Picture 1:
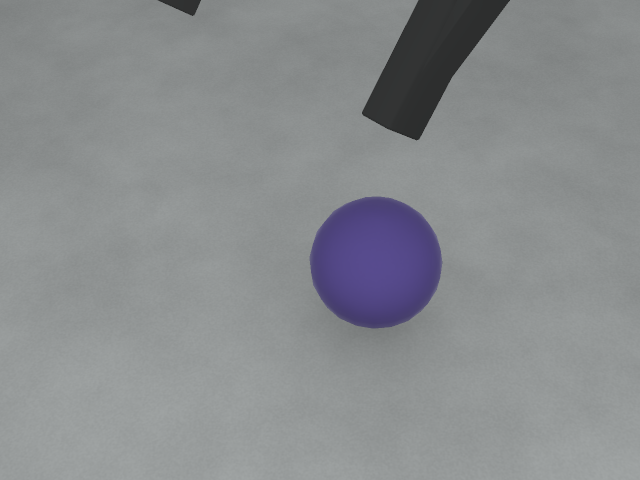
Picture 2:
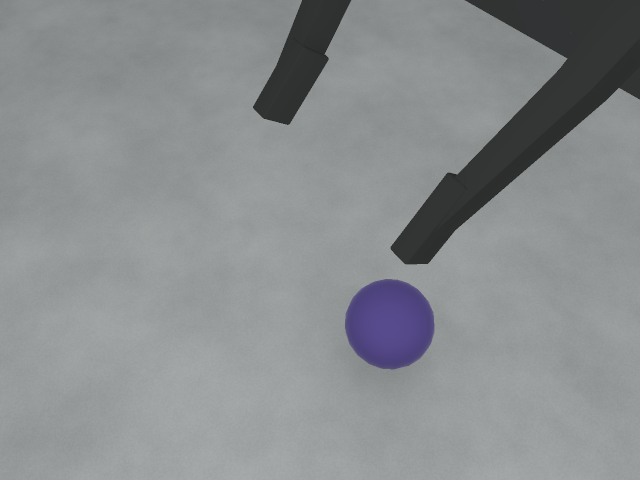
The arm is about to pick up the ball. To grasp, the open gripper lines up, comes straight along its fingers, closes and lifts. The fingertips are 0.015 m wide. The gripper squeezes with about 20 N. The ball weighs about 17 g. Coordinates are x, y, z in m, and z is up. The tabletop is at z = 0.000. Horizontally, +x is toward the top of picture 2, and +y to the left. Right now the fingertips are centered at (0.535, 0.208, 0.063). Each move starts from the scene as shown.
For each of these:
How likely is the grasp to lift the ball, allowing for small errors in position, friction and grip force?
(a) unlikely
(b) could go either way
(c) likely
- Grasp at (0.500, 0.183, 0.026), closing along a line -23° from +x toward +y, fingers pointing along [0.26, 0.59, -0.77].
b
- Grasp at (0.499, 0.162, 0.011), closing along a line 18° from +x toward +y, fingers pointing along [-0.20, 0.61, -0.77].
a
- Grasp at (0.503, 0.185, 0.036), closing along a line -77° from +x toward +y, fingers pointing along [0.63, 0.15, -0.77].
a
